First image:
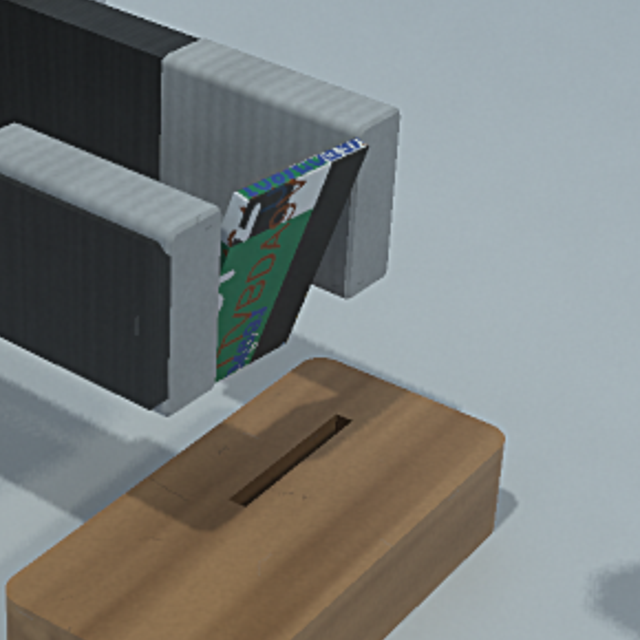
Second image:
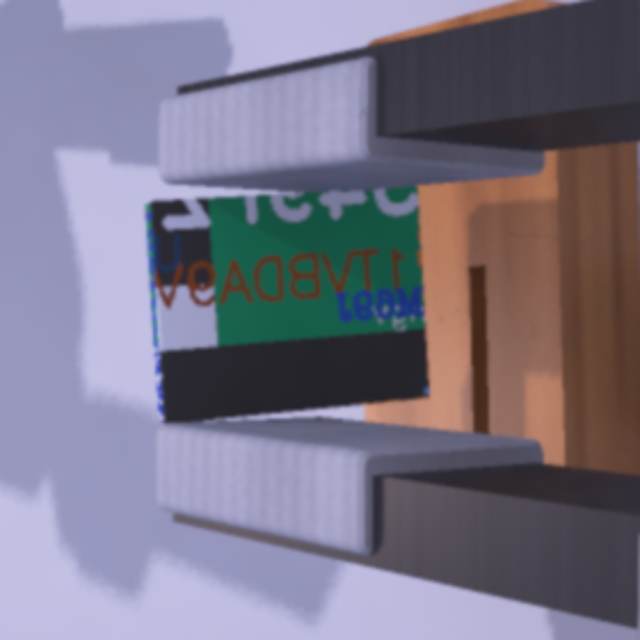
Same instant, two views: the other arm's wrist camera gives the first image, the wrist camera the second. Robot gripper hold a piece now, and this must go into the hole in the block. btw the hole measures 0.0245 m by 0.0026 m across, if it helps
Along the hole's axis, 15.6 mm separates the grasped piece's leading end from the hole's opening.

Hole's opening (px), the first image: (292, 458)
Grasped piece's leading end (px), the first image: (222, 371)
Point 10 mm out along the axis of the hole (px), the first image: (296, 395)
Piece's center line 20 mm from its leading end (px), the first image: (272, 247)
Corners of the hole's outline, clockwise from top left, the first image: (228, 499), (336, 413), (352, 420), (245, 507)
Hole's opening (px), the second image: (479, 365)
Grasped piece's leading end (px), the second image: (420, 292)
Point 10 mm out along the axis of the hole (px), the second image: (421, 367)
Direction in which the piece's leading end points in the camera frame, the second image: [0.96, -0.07, 0.27]
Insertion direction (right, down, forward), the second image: [0.85, 0.01, 0.53]
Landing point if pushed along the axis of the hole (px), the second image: (514, 293)
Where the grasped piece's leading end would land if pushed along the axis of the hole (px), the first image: (218, 473)
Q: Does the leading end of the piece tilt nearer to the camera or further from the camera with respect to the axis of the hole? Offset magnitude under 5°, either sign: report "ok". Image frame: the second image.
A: Nearer
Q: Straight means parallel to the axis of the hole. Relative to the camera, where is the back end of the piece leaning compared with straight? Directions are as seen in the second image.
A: Away from the camera
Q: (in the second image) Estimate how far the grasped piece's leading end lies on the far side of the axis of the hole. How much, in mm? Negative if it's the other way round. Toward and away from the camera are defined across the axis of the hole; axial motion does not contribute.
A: -5.4
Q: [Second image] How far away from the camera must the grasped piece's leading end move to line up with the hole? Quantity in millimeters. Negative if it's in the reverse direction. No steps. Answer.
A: 5.4
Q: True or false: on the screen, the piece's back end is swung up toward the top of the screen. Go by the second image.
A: False
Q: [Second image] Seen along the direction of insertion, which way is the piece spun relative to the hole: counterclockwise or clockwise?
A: It's spun clockwise.
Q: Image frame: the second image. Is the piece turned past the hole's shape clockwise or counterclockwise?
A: clockwise
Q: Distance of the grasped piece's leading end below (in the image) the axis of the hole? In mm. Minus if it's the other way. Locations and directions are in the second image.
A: -8.7
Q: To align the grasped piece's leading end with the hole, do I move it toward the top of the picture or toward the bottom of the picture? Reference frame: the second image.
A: Down
